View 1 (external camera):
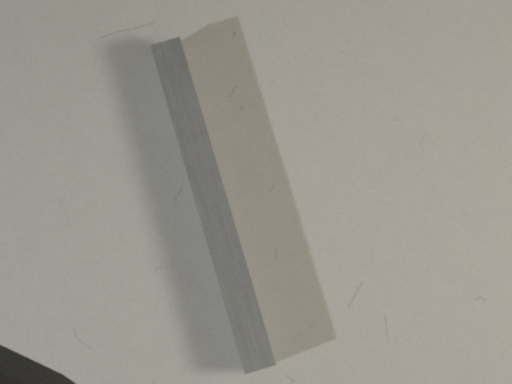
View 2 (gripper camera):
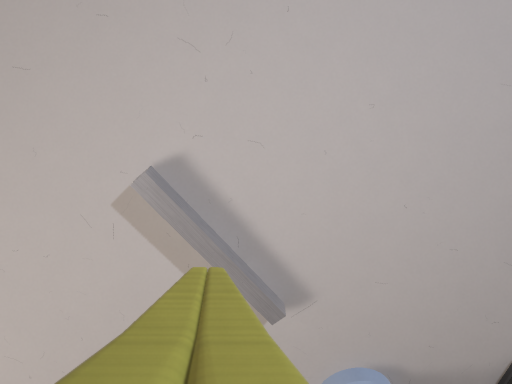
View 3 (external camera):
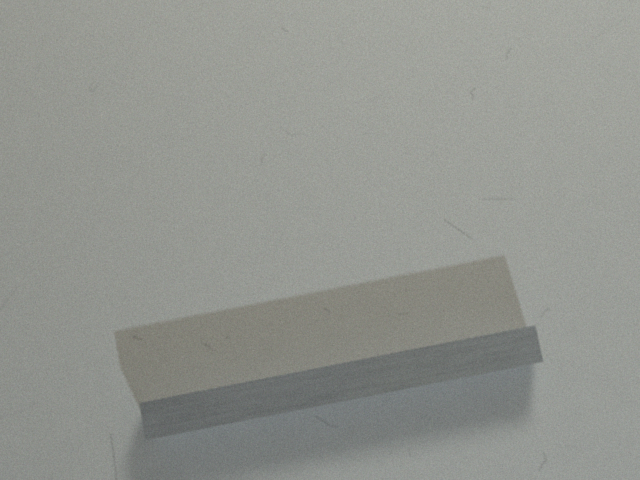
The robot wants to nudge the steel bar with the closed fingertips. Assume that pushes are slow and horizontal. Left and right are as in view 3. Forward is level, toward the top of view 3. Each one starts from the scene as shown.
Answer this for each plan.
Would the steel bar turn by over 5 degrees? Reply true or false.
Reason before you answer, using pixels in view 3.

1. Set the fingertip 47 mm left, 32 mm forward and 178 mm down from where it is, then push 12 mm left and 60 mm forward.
Center of mass: [341, 381]
Path: [405, 433] to [380, 304]
Looking along the push, its line passes 25 mm right of the center of mass.
Pushing on the right turns it counterclockwise.
Answer: true

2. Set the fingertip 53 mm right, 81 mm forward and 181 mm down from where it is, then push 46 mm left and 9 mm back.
Center of mass: [341, 381]
Path: [613, 328] to [517, 347]
The line of the push goes through the center of mass.
That leaves almost no lever to turn it.
Answer: false

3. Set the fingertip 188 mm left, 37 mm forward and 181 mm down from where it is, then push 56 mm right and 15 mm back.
Center of mass: [341, 381]
Path: [107, 422] to [225, 454]
Looking along the push, its line passes 47 mm right of the center of mass.
Pushing on the right turns it counterclockwise.
Answer: true

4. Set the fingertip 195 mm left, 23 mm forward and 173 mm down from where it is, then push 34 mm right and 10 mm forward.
Center of mass: [341, 381]
Path: [87, 454] to [161, 433]
Looking along the push, its line passes 1 mm left of the center of mass.
That leaves almost no lever to turn it.
Answer: false
